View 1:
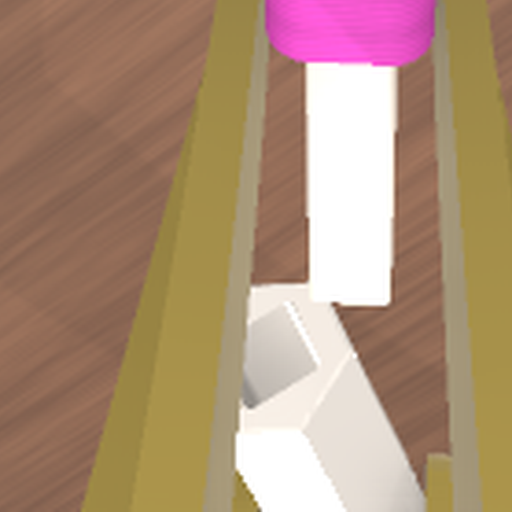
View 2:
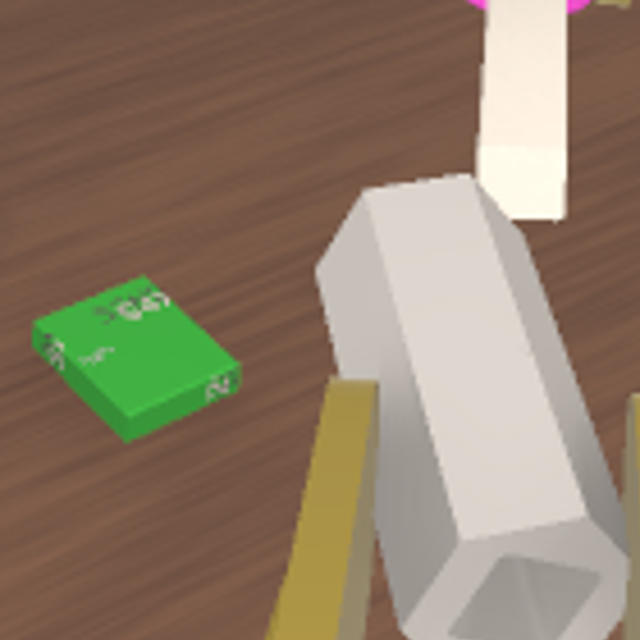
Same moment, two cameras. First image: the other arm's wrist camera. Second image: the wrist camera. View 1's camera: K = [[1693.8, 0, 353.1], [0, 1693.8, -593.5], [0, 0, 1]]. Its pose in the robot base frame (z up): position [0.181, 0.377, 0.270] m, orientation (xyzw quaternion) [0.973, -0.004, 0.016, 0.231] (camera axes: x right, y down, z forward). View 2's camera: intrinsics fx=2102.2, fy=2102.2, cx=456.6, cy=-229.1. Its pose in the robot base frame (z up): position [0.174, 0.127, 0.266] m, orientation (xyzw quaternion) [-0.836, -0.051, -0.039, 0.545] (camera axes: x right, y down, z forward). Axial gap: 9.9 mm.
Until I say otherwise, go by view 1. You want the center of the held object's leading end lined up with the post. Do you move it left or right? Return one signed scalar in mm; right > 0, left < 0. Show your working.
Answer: Leading end at (269, 354), post at (352, 265)
Gap along the axis ≈ 9.9 mm
Pushed straight on, it lands at (267, 281)
Its miss has a component of 85.2 px left
Scale that way ≈ 12.46 px/mm
Offset = 85.2 / 12.46 = 6.8 mm
Final answer: 6.8
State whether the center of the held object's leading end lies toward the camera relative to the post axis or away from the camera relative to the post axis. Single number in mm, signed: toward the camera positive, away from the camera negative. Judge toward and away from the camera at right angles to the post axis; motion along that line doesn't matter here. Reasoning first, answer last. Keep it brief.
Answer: View 1: leading end at (269, 354), post at (352, 265)
View 2: leading end at (419, 248), post at (521, 183)
Let g be the gap along the axis, d the offset away from view 1's camera, and s the offset to the right in view 1
s ≈ -6.8 mm
In view 1 it looks 6.5 mm out along the axis: 0.55 g - 0.83 d - 0.03 s = 6.5
In view 2 it looks 4.6 mm out along the axis: 0.61 g + 0.79 d + 0.09 s = 4.6
Solving: g = 9.9 mm, d = -1.0 mm
Final answer: 1.0
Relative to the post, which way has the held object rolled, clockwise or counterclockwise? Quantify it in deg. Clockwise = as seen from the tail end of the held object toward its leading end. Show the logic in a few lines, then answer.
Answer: Across its leading end, its midline runs from (203, 394) to (335, 314)
Matched to the post, that would run from (199, 360) to (341, 347)
So it's rolled about 27° clockwise
Final answer: 27° clockwise
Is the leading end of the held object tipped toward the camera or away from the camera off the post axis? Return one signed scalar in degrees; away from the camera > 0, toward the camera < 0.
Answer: -1
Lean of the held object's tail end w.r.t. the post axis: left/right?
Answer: Right
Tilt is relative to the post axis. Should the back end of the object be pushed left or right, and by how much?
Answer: Left, 16°
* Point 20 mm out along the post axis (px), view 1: (351, 408)
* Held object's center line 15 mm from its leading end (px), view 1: (319, 447)
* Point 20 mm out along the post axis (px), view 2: (514, 380)
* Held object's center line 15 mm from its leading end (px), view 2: (468, 414)
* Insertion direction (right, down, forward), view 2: [0.05, -0.45, 0.89]
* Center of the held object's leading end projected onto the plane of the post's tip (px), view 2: (428, 159)
